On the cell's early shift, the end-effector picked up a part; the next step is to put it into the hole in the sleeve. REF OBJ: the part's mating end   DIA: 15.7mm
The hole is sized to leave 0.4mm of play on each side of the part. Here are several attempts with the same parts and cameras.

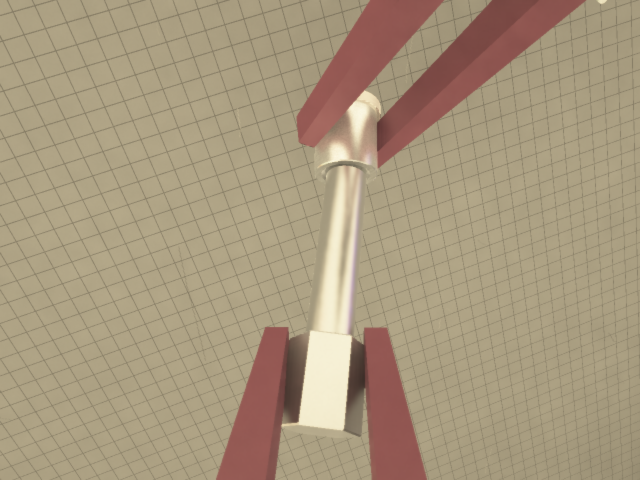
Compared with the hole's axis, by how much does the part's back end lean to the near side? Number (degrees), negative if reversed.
10.9
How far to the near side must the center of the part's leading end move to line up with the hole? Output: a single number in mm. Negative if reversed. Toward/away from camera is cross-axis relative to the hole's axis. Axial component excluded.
-5.0
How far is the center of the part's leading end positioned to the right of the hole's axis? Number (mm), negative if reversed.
0.3
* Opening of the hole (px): (345, 175)
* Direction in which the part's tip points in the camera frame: [0.11, -0.87, 0.47]
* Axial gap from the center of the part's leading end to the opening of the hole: 3.8 mm

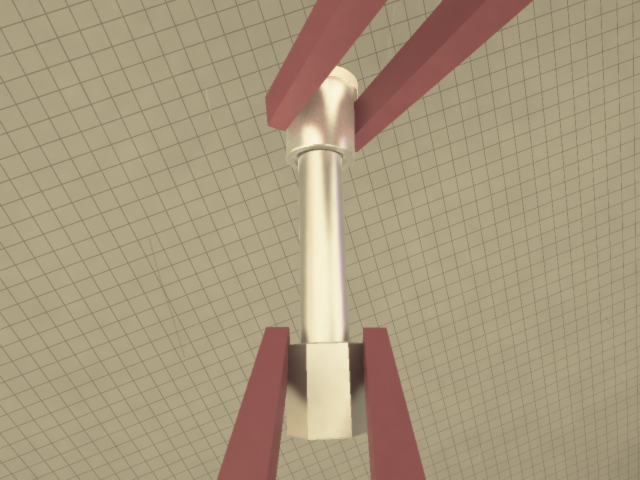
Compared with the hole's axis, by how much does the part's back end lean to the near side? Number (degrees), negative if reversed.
0.9
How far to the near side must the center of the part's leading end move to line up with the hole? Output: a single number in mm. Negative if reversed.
-2.3
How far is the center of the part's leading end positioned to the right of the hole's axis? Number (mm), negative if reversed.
-0.1
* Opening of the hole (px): (320, 160)
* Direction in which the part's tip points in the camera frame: [-0.03, -0.96, 0.28]
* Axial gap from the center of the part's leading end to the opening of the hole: 0.9 mm

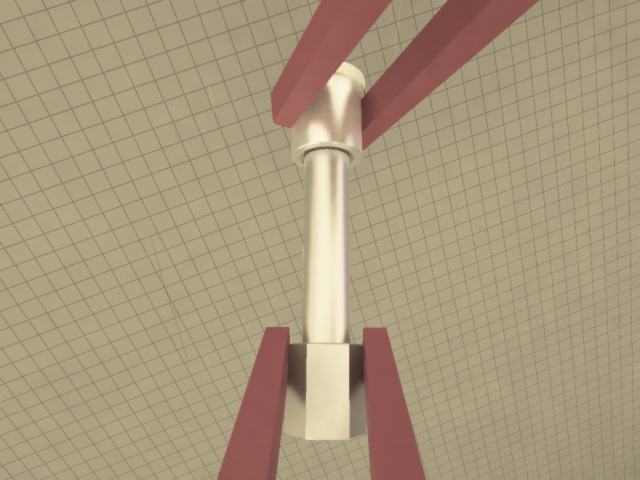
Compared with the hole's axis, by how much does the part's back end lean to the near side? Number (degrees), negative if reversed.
0.0
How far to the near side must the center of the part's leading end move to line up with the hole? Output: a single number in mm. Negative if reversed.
0.1
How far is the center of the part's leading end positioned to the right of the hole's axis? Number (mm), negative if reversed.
0.0
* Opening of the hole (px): (326, 158)
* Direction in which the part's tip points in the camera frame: [0.01, -0.96, 0.26]
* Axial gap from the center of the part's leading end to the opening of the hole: 0.2 mm

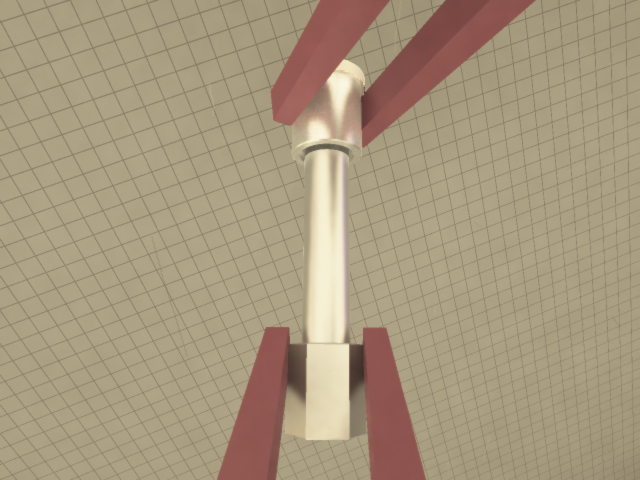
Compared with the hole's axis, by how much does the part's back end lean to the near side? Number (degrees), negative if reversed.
0.0
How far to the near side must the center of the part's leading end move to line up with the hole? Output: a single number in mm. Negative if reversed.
0.0
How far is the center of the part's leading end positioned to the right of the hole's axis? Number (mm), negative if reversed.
0.0
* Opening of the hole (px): (326, 156)
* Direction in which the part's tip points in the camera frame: [0.01, -0.96, 0.26]
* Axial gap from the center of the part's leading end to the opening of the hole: 1.1 mm

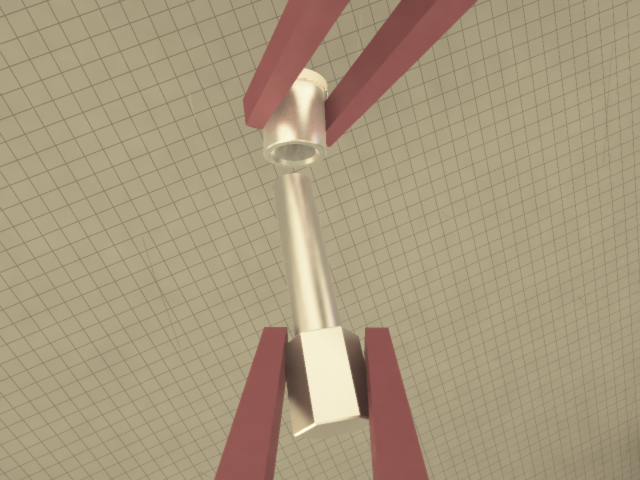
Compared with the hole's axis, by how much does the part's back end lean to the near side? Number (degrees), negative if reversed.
17.5
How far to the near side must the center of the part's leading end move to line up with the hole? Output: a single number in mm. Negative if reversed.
1.0
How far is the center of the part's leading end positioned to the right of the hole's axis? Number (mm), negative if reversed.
-1.5
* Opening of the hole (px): (295, 155)
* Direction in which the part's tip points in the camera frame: [-0.17, -0.83, 0.53]
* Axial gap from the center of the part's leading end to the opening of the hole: 12.9 mm
